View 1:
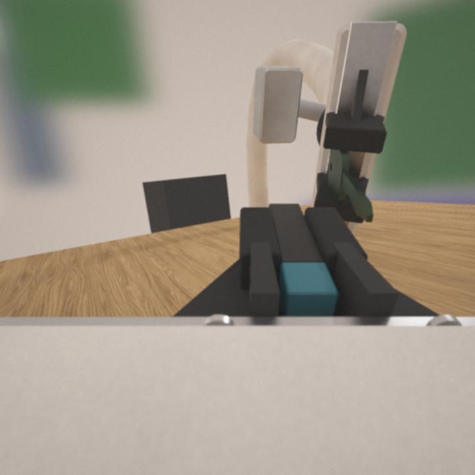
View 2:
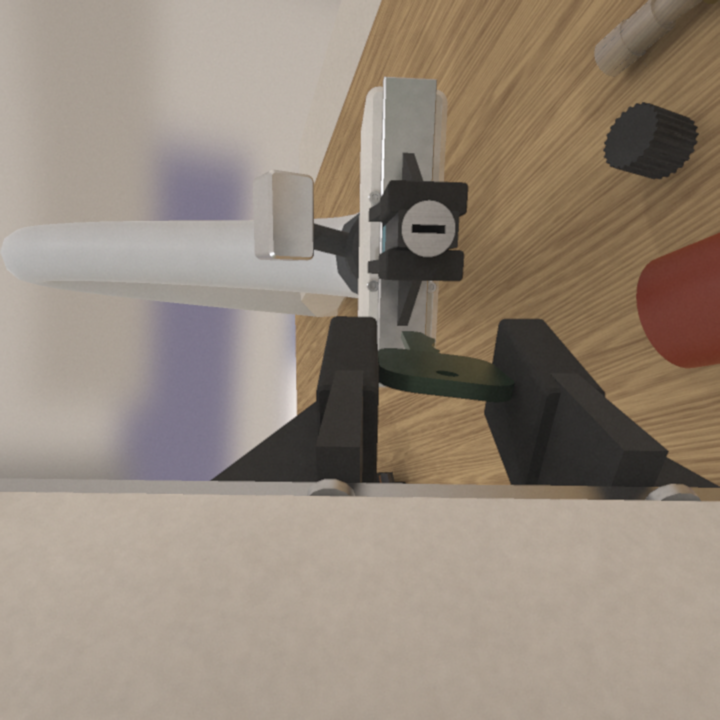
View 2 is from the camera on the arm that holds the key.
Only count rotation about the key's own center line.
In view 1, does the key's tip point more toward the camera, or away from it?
Toward
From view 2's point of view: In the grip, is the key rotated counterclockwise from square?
No
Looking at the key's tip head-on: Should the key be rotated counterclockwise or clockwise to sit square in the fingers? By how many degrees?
6° clockwise
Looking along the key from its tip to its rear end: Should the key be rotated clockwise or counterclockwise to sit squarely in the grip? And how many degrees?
6° clockwise
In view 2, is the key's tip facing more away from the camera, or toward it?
Away
